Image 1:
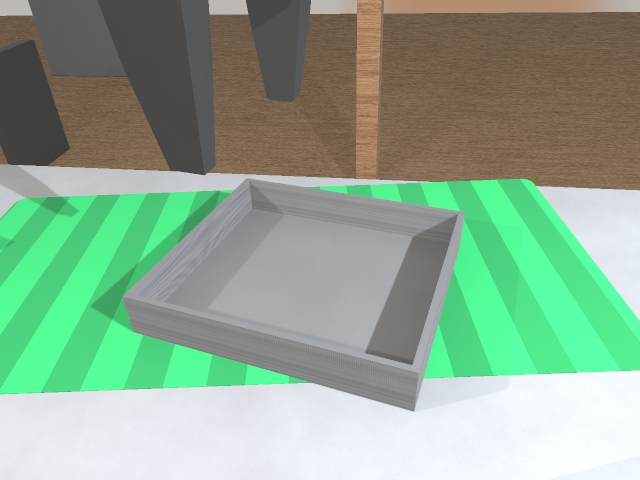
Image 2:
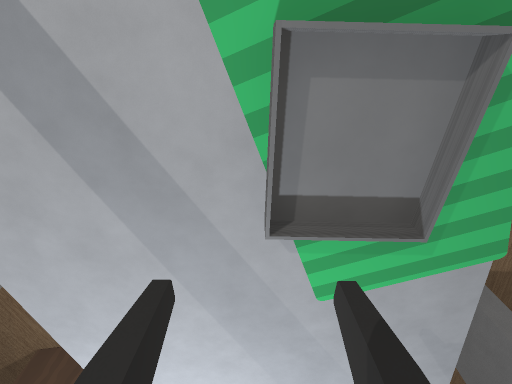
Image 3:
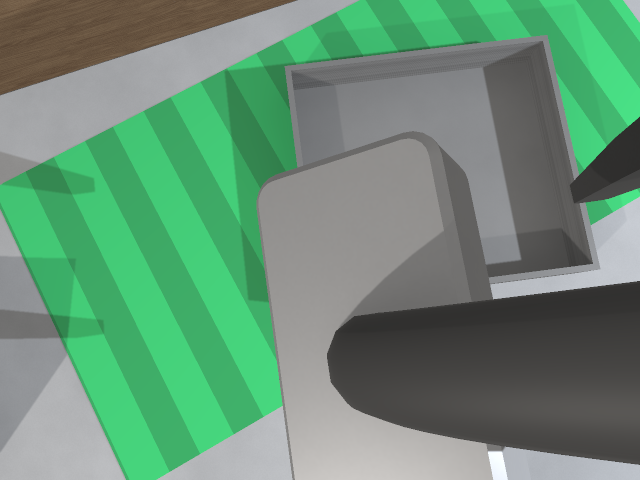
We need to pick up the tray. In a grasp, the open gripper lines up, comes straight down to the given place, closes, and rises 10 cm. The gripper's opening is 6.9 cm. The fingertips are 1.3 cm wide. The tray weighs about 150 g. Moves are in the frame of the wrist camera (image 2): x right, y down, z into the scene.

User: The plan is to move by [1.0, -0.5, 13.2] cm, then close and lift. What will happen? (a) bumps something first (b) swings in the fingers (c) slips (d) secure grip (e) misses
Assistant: e

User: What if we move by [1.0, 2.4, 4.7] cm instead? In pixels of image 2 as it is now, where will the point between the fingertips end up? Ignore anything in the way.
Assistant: [271, 299]

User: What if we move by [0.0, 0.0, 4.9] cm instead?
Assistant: [254, 258]

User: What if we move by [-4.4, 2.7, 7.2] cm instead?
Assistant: [193, 288]
